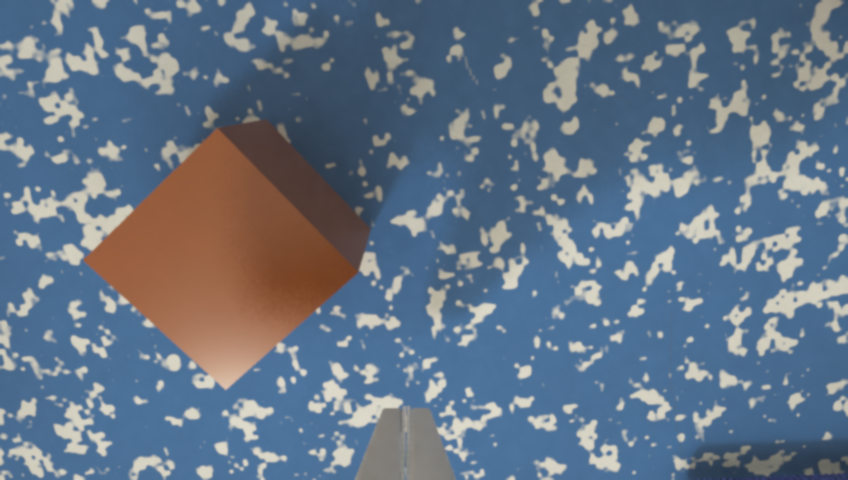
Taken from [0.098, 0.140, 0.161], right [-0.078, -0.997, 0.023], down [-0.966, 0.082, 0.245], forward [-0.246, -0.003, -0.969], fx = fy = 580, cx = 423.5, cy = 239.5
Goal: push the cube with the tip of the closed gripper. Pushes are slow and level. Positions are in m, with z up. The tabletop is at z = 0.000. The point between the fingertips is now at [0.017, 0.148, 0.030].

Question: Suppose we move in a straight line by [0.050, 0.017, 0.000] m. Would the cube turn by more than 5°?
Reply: Yes.
